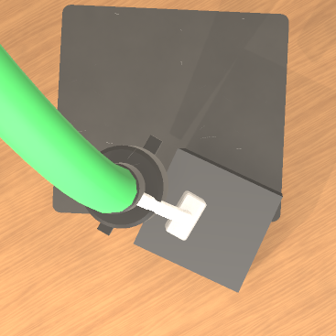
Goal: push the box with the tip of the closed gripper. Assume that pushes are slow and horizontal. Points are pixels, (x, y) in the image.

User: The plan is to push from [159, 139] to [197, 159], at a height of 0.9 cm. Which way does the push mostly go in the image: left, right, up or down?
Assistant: right

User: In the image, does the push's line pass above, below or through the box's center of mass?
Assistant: Above it

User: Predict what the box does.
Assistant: It slides, and turns clockwise by about 15° (seen from above).
